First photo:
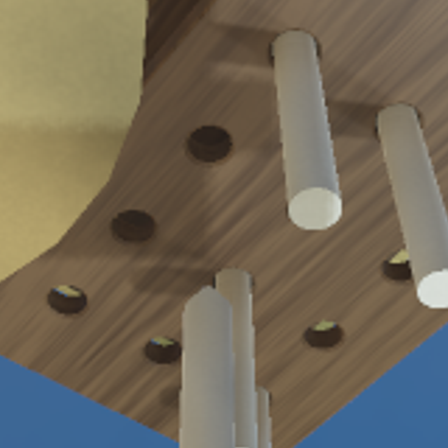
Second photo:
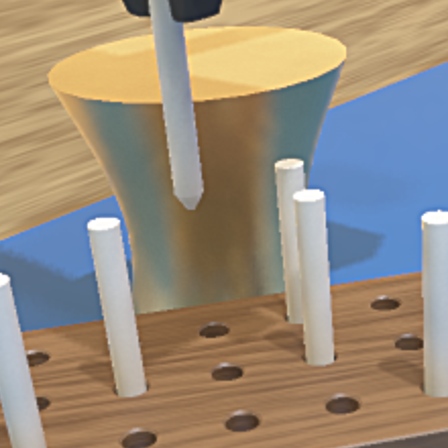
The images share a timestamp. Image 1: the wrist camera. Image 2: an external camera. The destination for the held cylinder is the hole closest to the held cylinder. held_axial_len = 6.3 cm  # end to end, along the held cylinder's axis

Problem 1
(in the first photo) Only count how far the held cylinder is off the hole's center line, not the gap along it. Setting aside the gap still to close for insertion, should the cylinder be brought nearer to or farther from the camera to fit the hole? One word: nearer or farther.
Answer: nearer

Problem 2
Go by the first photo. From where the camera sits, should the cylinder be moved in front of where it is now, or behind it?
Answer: in front

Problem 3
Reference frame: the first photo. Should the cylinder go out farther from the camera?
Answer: No
